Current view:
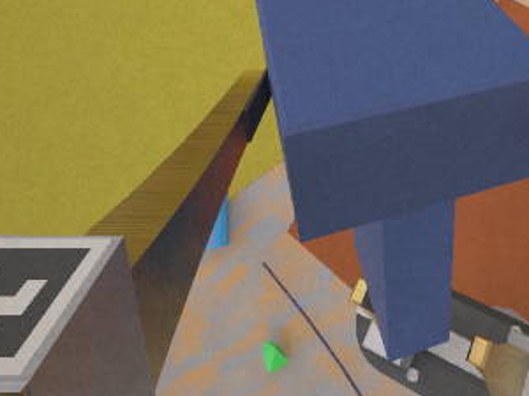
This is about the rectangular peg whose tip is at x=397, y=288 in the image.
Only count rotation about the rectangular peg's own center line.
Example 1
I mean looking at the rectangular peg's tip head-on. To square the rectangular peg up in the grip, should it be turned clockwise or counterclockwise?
counterclockwise
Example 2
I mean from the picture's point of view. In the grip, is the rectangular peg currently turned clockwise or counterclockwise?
counterclockwise
